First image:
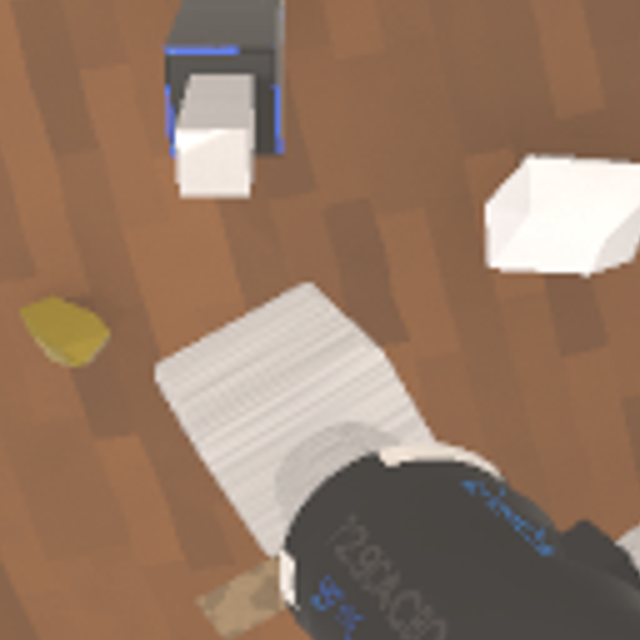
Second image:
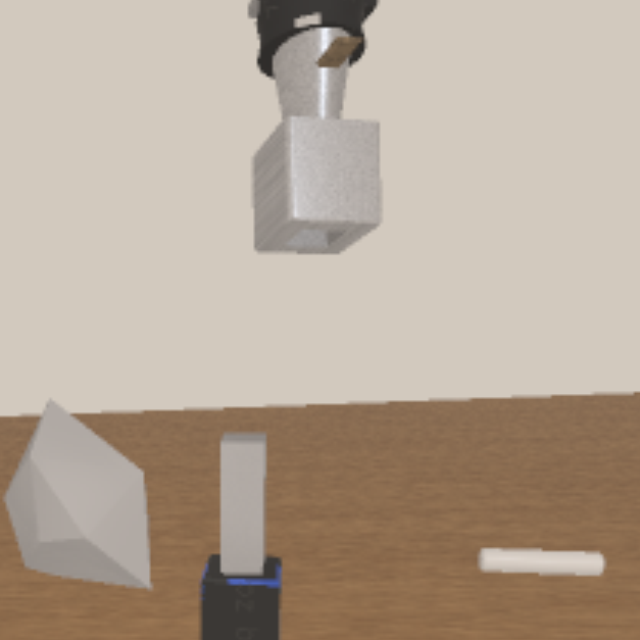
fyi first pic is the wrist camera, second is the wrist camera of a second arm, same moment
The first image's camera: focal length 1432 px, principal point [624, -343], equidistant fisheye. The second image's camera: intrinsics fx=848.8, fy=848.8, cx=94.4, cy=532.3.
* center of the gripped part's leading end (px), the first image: [272, 394]
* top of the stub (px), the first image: [212, 163]
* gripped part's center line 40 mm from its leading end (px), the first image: [469, 627]
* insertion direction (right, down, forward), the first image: [-0.23, 0.04, 0.97]
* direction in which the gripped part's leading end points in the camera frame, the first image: [-0.50, 0.09, 0.86]
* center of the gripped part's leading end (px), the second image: [315, 238]
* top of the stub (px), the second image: [243, 438]
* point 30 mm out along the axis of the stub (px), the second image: [245, 254]
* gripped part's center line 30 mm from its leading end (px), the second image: [310, 53]
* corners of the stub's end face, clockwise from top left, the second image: [223, 434], [266, 434], [264, 442], [220, 442]
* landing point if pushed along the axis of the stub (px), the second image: [309, 431]
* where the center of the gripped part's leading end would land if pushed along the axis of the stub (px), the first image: [273, 259]
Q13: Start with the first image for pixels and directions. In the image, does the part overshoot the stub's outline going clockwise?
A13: No.
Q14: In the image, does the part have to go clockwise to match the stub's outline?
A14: Yes.
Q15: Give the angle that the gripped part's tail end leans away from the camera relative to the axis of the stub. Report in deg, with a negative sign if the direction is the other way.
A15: -5
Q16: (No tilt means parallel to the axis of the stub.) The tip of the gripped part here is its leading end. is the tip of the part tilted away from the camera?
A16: yes
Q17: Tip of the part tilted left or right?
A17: Left
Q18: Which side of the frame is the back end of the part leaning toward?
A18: Right
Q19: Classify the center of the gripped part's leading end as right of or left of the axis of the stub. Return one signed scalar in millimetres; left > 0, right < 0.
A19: -7
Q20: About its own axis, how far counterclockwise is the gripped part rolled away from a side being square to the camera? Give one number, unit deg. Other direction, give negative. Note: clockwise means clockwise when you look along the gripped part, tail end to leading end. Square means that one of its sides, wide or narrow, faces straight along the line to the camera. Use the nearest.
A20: -6
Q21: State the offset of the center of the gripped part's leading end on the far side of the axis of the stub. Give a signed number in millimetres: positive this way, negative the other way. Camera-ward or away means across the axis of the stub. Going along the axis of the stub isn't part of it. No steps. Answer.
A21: 10
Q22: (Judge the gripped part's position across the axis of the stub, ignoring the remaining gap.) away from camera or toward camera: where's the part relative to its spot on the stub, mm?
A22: away from camera, 10 mm
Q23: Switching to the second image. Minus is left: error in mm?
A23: 11 mm
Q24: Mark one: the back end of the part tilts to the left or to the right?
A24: left
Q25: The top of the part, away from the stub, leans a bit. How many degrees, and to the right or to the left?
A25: 3° to the left
